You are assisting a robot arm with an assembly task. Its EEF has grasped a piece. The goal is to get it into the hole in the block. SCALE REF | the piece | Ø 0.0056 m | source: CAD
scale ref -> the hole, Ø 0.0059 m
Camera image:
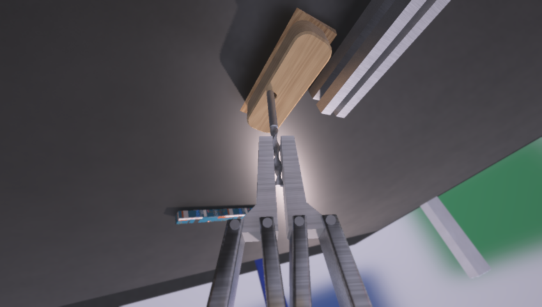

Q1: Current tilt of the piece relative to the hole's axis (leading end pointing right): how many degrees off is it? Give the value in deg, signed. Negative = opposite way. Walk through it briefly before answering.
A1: Leading end at [270, 92]
50 mm back along its center line: [275, 145]
If it were straight, that would be at [272, 137]
The difference has a component of 2.5 px right
At about 1.6 px/mm, that's 2.5 / 1.6 = 1.6 mm
Its rear end leans asin(1.6 / 50) = 2° that way, so its leading end points left
Answer: -2
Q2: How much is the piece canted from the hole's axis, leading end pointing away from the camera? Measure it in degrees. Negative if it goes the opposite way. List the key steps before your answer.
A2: Leading end at [270, 92]
50 mm back along its center line: [275, 145]
If it were straight, that would be at [272, 137]
The difference has a component of 8.4 px away from the camera
At about 1.17 px/mm, that's 8.4 / 1.17 = 7.2 mm
Its rear end leans asin(7.2 / 50) = 8° that way, so its leading end points towards the camera
Answer: -8
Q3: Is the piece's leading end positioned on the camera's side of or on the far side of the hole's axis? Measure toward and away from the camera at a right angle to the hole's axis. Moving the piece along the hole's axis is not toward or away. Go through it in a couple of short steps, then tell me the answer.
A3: Leading end at [270, 92], hole at [272, 95]
Gap along the axis ≈ 0.4 mm
Pushed straight in, it lands at [270, 92]
Its miss has a component of 3.8 px towards the camera
Scale that way ≈ 1.15 px/mm
Offset = 3.8 / 1.15 = 3.3 mm
Answer: camera's side
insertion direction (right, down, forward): [-0.05, -0.74, 0.67]
